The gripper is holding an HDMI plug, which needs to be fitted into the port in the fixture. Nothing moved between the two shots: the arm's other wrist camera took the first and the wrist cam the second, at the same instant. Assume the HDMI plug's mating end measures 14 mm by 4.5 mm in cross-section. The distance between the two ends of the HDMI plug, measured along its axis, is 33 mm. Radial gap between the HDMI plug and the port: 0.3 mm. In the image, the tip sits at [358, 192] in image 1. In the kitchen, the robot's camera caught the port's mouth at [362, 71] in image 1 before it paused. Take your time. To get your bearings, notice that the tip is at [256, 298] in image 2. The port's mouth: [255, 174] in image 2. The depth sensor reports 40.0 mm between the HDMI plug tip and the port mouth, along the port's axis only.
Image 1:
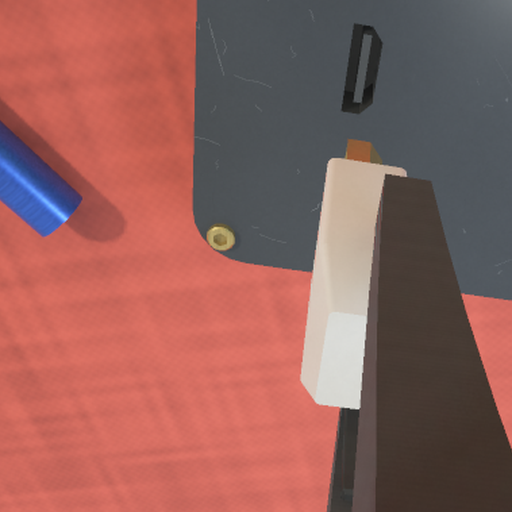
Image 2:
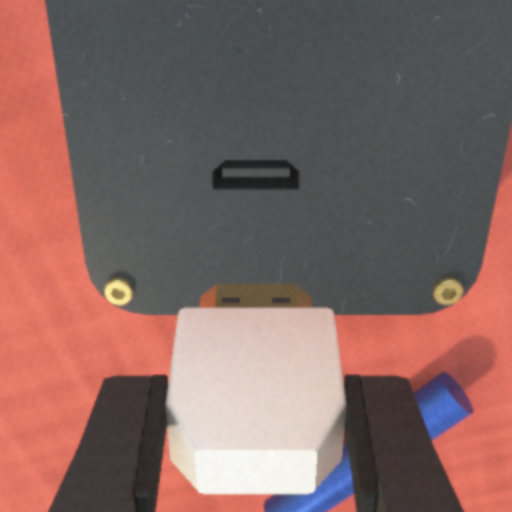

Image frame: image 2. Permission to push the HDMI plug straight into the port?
Yes. It's lined up and straight, so slide it straight in.
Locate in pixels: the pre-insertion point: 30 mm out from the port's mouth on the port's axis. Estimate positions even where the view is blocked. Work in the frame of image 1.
[358, 155]
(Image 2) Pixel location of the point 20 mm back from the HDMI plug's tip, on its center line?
[256, 393]
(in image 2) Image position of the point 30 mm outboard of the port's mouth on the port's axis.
[255, 261]
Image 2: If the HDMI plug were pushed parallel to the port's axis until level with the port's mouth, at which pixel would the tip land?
[256, 174]
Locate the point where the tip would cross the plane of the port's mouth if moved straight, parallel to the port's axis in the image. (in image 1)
[363, 71]
